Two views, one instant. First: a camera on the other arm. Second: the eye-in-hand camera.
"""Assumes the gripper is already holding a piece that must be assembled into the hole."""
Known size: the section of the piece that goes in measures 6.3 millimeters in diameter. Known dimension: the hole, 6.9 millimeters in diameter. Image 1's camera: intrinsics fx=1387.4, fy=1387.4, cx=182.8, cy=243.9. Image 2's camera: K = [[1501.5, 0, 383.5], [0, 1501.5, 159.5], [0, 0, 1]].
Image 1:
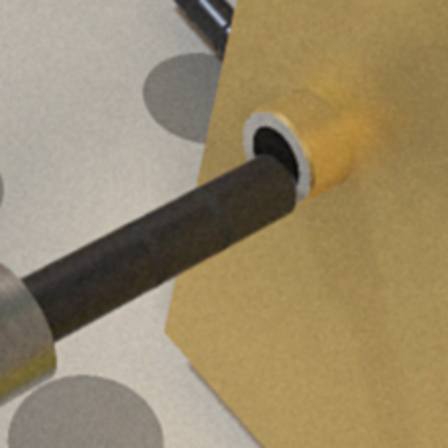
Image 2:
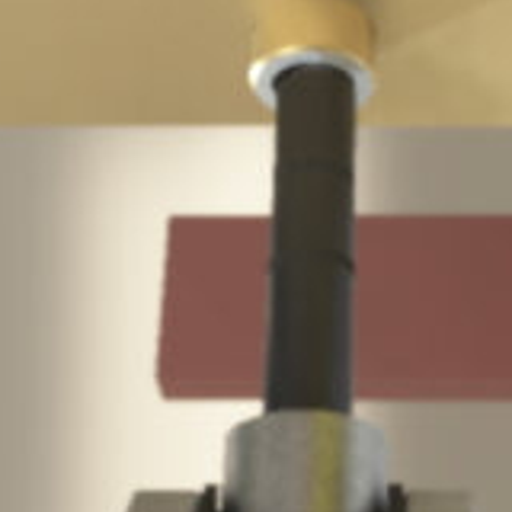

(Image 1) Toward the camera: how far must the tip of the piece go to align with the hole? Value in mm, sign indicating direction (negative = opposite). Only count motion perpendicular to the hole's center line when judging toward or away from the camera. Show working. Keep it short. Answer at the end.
Image 1: leading end at x=281, y=181, hole at x=276, y=158
Image 2: leading end at x=316, y=81, hole at x=313, y=85
Let g be the gap along the axis, d the offset away from image 1's camera, and s the offset downward in image 1
s ≈ 2.1 mm
In image 1 it looks 0.5 mm out along the axis: 0.84 g + 0.55 d - 0.01 s = 0.5
In image 2 it looks 0.2 mm across the axis (right is positive): 0.9 d + 0.45 s = 0.2
Solving: g = 1.2 mm, d = -0.8 mm
Answer: -0.8
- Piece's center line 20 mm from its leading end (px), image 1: x=113, y=270
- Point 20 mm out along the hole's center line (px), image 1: x=108, y=245
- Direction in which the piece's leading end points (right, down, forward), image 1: [0.78, -0.42, 0.47]
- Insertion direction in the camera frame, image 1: [0.78, -0.42, 0.47]
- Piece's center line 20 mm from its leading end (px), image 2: x=310, y=310
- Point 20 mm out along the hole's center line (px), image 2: x=306, y=309
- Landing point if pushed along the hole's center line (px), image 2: x=317, y=69
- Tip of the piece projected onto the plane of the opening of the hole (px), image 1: x=290, y=176
